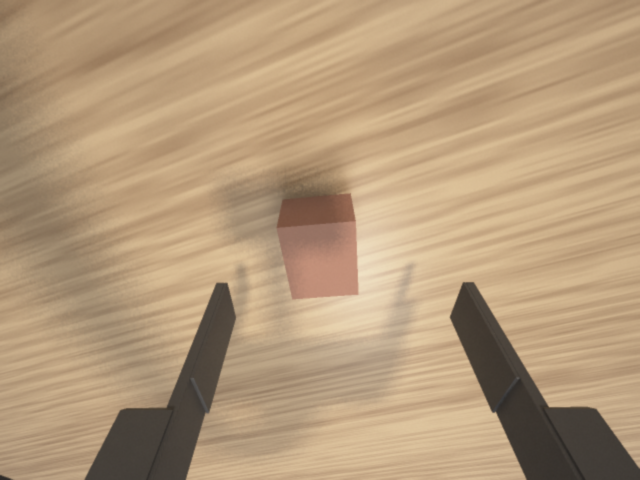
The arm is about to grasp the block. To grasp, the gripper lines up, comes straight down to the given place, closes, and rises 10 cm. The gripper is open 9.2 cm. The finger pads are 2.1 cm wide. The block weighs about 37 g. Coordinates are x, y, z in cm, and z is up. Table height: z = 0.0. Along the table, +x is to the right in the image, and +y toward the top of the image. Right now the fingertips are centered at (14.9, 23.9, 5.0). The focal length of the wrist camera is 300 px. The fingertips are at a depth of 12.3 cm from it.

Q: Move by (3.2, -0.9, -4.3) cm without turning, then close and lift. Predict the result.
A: A finger hits the block on the way in.
